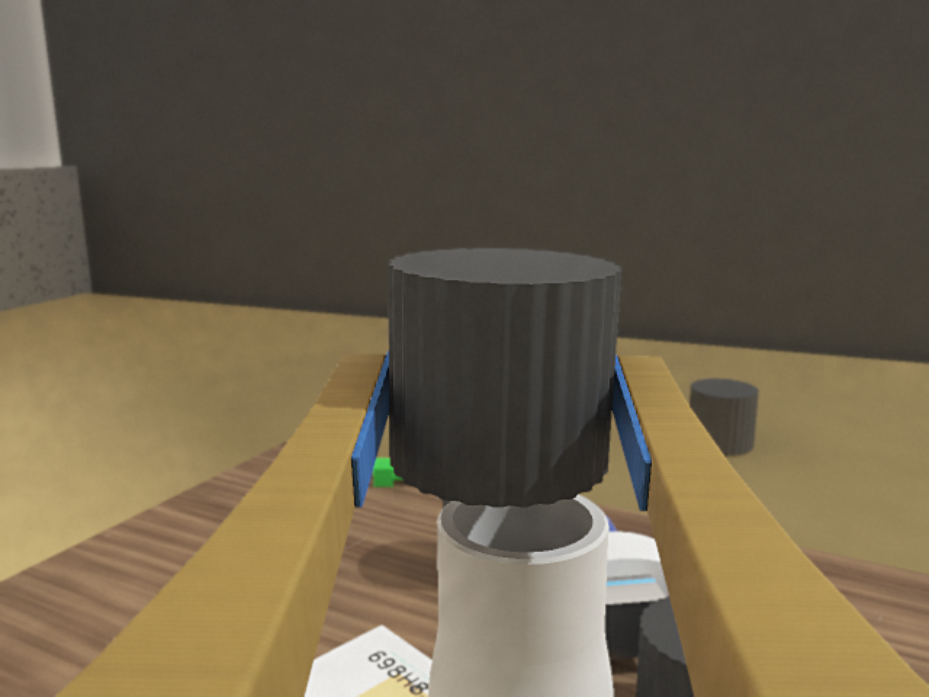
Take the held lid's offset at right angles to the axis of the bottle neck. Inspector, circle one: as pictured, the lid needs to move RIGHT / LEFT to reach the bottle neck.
Right

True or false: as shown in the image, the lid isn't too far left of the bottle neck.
False

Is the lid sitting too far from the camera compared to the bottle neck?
No

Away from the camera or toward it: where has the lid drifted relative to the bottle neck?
Toward it

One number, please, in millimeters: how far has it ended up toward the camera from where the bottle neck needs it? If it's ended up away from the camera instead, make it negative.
+2 mm
